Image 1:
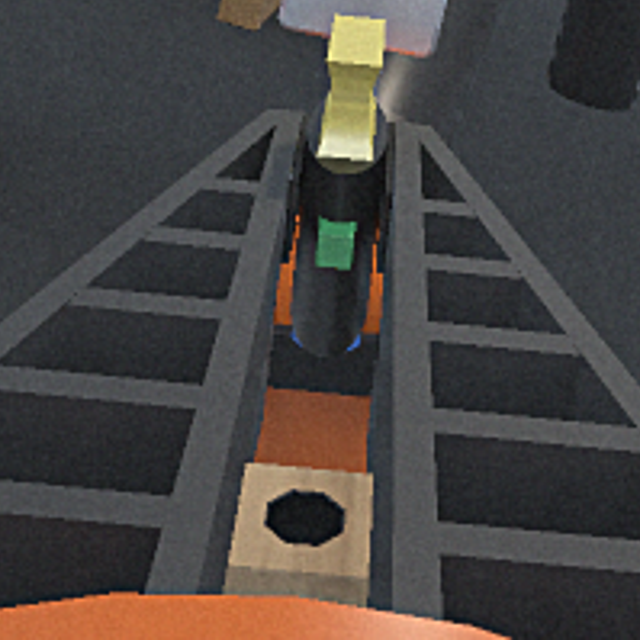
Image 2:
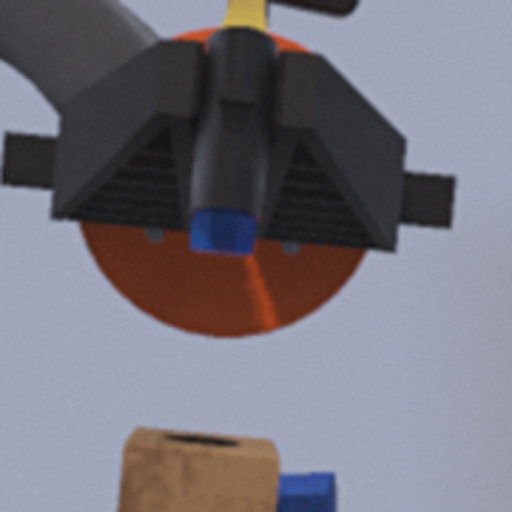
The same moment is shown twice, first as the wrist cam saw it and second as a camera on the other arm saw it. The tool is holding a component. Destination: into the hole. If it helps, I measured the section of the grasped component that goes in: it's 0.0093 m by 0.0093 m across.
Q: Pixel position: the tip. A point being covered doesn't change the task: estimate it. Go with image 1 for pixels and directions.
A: (326, 335)
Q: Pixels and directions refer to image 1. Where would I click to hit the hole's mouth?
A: (305, 517)
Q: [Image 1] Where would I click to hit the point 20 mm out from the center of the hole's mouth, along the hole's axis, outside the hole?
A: (319, 389)
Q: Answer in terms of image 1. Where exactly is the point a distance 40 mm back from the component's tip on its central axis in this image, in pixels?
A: (355, 59)
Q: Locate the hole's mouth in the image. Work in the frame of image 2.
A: (203, 440)
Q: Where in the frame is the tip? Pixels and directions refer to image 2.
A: (221, 252)
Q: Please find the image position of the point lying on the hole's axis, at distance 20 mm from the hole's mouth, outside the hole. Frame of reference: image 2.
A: (216, 305)
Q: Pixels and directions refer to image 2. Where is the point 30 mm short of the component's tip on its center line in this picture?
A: (242, 50)
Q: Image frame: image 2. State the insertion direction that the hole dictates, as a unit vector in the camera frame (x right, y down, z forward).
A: [-0.10, 1.00, 0.00]
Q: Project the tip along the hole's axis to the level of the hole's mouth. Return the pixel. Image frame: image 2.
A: (203, 440)
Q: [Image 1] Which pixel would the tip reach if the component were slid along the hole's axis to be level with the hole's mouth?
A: (305, 513)
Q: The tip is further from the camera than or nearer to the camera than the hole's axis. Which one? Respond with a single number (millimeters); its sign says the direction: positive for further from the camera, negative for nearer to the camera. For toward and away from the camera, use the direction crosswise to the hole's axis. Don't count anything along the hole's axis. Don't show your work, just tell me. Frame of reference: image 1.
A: 0.7
